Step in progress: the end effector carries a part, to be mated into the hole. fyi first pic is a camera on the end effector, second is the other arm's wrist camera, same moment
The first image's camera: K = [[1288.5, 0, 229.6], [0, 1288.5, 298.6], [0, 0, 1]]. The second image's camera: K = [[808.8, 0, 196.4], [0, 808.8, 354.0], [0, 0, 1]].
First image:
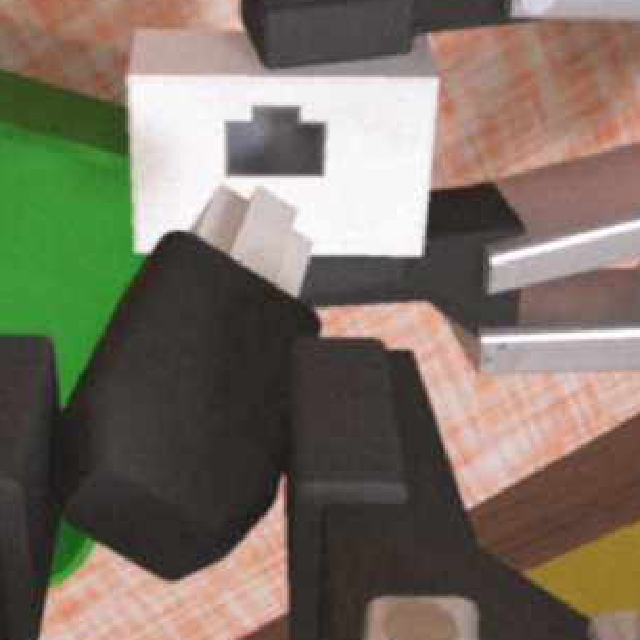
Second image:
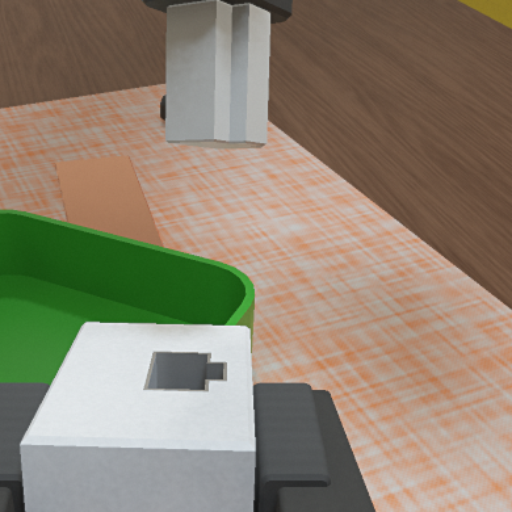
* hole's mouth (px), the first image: [275, 149]
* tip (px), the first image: [252, 232]
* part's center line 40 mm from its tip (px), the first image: [156, 478]
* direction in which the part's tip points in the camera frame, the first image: [0.21, -0.54, 0.82]
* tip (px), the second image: [216, 145]
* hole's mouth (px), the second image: [179, 370]
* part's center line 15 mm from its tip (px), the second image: [218, 12]
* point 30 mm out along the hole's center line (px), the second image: [179, 130]
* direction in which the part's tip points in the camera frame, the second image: [-0.02, 0.98, 0.18]
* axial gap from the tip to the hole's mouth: 28.0 mm
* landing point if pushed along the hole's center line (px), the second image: [212, 362]
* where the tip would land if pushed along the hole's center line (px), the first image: [252, 118]

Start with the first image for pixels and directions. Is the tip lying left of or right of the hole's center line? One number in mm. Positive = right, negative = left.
-2.8

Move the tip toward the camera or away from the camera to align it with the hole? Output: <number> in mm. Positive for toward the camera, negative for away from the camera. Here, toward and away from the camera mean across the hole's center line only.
-4.3

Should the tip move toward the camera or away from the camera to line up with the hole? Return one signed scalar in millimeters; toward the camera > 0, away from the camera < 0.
-4.3

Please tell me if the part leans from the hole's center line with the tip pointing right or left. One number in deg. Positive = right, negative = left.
+11

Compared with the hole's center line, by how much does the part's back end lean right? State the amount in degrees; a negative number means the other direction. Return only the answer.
-11

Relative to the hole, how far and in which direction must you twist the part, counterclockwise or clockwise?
Twist it 31° counterclockwise.

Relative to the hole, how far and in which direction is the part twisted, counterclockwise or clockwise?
It's twisted 31° clockwise.

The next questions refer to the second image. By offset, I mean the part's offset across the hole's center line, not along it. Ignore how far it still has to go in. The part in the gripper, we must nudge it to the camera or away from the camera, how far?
To the camera, 2.8 mm.
